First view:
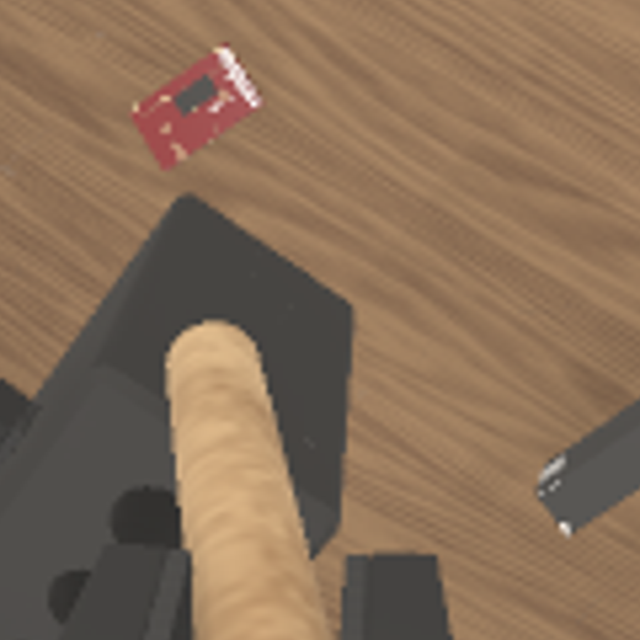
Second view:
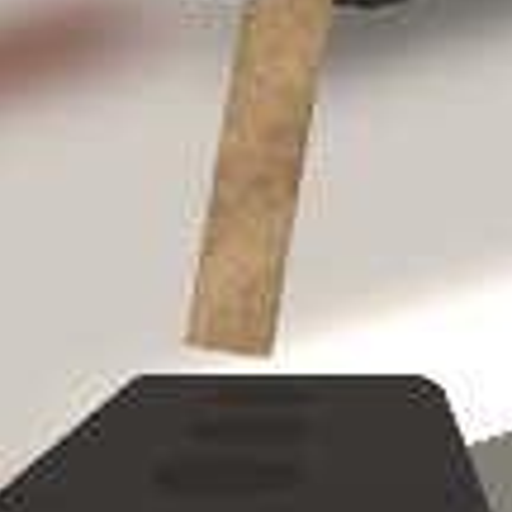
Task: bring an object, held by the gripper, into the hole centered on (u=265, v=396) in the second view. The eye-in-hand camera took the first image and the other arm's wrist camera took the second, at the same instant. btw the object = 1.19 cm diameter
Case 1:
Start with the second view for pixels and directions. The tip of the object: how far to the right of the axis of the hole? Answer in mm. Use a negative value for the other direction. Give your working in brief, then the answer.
Tip at (228, 351), hole at (265, 396)
Gap along the axis ≈ 1.3 mm
Pushed straight in, it lands at (228, 361)
Its miss has a component of 35.6 px to the left
Scale that way ≈ 8.04 px/mm
Offset = 35.6 / 8.04 = 4.4 mm
So: -4.4
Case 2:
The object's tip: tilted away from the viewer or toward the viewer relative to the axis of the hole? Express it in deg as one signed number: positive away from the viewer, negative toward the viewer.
-6
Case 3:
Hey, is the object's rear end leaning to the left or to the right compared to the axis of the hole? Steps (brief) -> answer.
Tip at (228, 351)
30 mm back along its center line: (264, 134)
If it were straight, that would be at (226, 128)
The difference has a component of 38.8 px to the right
At about 7.4 px/mm, that's 38.8 / 7.4 = 5.2 mm
Its rear end leans asin(5.2 / 30) = 10° that way, so its tip points to the left
So: Right
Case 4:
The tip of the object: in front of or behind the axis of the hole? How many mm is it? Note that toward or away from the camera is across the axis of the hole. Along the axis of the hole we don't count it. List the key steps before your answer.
The second view: tip at (228, 351), hole at (265, 396)
The first view: tip at (212, 365), hole at (153, 524)
Let g be the gap along the axis, d the offset away from the second view's camera, and s the offset to the right in the second view
s ≈ -4.4 mm
In the second view it looks 6.2 mm out along the axis: 0.98 g + 0.18 d = 6.2
In the first view it looks -21.9 mm out along the axis: 0.56 g - 0.81 d + 0.17 s = -21.9
Solving: g = 1.4 mm, d = 27.1 mm
So: 27.1 mm behind
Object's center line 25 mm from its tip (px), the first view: (229, 461)
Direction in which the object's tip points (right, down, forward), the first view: [-0.18, -0.26, 0.95]
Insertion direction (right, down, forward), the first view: [0.02, -0.26, 0.97]
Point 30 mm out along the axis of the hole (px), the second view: (262, 128)
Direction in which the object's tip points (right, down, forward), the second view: [-0.16, 0.99, 0.02]
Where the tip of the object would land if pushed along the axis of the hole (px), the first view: (214, 360)
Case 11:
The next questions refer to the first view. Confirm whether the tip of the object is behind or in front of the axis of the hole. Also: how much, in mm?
27.4 mm in front
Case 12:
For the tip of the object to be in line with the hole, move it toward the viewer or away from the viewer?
Away
